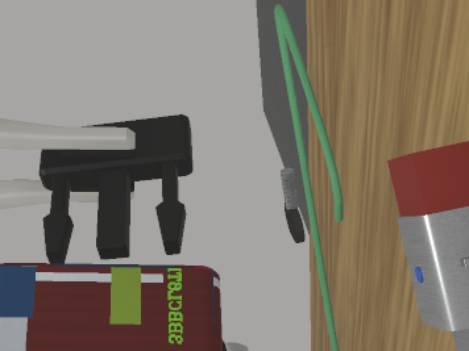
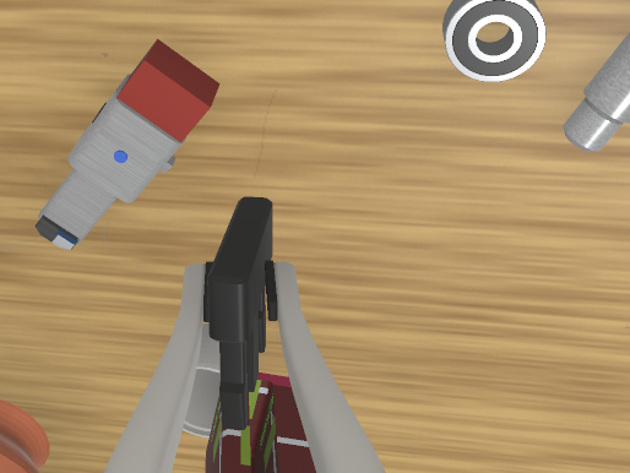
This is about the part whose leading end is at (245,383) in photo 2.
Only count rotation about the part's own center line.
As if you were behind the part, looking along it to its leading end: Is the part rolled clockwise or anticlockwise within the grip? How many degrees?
11° clockwise

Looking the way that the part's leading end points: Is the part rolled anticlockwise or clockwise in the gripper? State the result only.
clockwise

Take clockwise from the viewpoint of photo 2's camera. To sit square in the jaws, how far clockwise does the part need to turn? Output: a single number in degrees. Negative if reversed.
-11

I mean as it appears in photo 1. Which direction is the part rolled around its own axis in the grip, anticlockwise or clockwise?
anticlockwise
